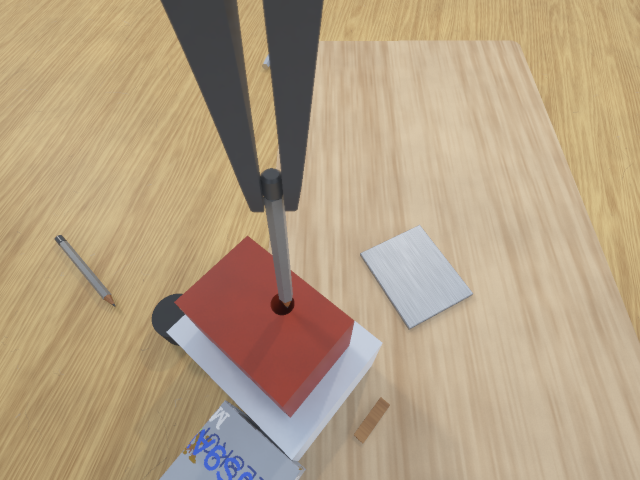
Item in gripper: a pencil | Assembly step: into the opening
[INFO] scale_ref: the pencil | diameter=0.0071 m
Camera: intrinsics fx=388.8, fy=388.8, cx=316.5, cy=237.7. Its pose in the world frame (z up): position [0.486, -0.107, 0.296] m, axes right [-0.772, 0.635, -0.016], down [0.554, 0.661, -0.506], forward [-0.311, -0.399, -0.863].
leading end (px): (287, 307)
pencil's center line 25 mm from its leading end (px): (284, 282)
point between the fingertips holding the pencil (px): (274, 208)
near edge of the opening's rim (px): (285, 315)
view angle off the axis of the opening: 22°
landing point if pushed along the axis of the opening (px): (287, 308)

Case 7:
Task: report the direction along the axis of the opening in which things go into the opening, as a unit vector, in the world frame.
[0.00, 0.00, -1.00]

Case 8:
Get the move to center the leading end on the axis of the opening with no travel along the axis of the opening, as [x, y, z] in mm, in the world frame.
[0.6, -3.5, 0.0]

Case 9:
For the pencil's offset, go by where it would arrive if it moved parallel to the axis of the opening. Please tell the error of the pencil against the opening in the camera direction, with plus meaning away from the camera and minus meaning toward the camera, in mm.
-2.9 mm

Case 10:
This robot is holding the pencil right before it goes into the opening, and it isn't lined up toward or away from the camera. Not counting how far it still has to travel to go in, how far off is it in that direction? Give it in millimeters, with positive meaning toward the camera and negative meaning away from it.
+2.9 mm

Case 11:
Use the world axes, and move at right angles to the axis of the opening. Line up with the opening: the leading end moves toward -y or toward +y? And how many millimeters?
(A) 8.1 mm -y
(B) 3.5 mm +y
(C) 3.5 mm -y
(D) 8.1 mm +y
C

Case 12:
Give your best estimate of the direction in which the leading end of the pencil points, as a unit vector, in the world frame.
[0.08, 0.06, -0.99]

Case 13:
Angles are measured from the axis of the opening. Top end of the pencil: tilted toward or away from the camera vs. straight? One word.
away

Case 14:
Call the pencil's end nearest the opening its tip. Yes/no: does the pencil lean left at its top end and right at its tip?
no
